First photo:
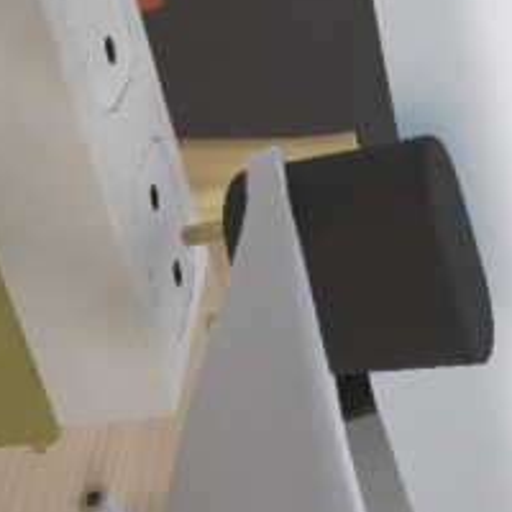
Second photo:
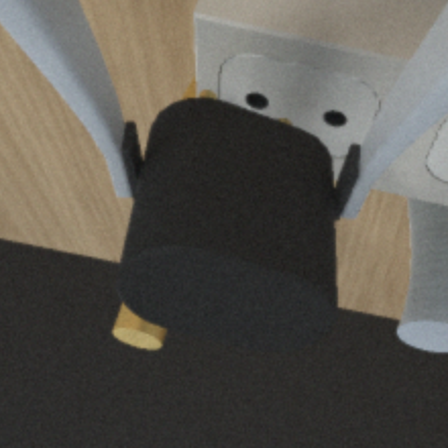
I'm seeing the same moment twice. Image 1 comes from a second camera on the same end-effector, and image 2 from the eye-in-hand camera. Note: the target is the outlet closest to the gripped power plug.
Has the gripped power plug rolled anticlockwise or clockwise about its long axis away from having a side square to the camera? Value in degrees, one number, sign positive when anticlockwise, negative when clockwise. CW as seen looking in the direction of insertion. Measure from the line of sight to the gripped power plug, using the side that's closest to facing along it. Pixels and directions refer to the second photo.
-18
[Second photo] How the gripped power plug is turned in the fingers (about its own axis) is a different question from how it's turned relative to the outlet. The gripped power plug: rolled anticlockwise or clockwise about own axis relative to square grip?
Clockwise
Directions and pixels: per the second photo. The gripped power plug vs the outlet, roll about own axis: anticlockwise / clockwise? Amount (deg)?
Clockwise, 18°
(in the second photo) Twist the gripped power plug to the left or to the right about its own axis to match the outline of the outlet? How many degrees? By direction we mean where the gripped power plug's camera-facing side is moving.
Left, 18°
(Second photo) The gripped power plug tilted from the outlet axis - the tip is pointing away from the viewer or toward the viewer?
Away
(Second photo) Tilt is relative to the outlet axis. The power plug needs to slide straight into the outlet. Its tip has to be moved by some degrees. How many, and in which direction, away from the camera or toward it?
13 degrees, toward the camera.
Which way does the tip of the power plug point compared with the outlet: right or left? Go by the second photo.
Left
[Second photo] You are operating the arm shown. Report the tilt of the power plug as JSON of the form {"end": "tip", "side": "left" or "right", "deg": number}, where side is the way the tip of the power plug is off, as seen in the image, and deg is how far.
{"end": "tip", "side": "left", "deg": 8}
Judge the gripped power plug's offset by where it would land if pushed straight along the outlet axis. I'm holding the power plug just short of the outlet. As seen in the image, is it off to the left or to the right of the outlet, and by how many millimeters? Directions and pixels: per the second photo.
To the left, 11.2 mm
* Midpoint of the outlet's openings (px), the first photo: [166, 236]
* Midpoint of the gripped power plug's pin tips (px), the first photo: [196, 280]
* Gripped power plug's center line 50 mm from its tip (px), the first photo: [428, 249]
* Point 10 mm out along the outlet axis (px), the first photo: [212, 229]
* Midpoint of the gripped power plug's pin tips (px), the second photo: [246, 110]
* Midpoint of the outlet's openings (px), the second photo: [295, 110]
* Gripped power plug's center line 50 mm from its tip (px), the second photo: [231, 279]
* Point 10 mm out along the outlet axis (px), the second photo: [287, 142]
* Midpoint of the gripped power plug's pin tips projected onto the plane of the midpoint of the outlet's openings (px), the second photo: [250, 97]
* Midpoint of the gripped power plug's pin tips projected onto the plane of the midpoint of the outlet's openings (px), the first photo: [178, 282]
